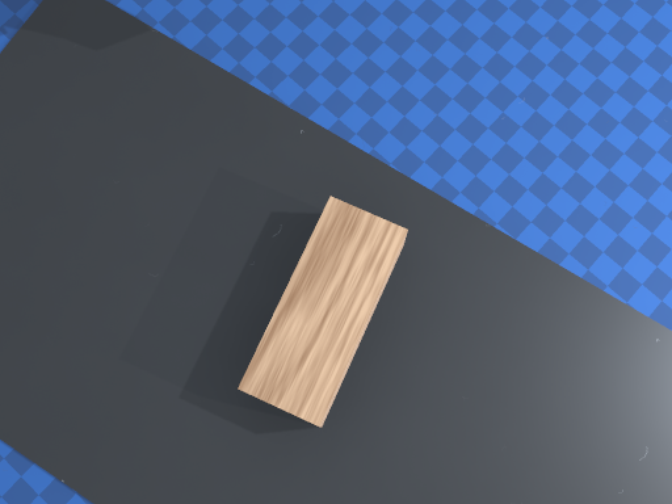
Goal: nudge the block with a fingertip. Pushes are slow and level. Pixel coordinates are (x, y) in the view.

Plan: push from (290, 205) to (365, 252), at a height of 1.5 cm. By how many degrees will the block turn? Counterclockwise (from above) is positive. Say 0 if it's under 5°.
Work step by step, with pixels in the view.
In the view, it goes mostly right.
The center of mass is at (326, 312).
The push's line passes above the center of mass.
Pushing right, above the center of mass, turns it clockwise.
Answer: -28
